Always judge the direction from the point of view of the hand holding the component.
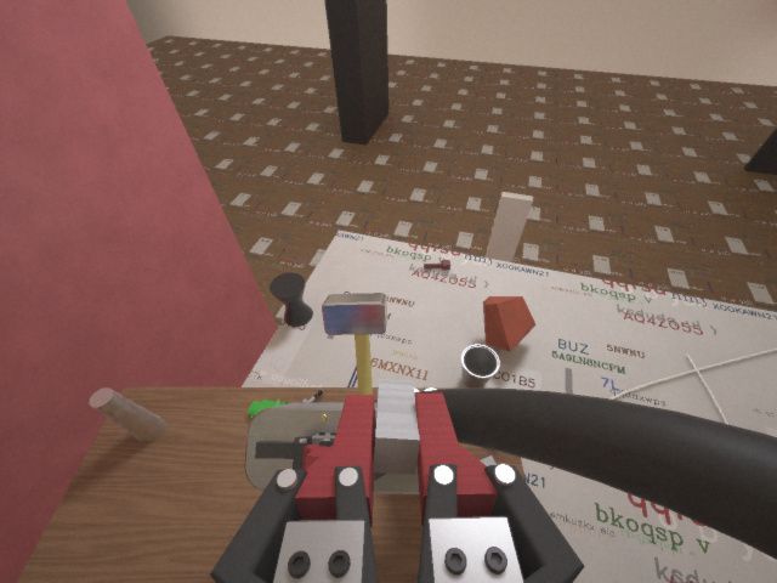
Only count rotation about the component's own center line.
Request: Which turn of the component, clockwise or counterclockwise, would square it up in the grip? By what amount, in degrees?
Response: 6 degrees counterclockwise
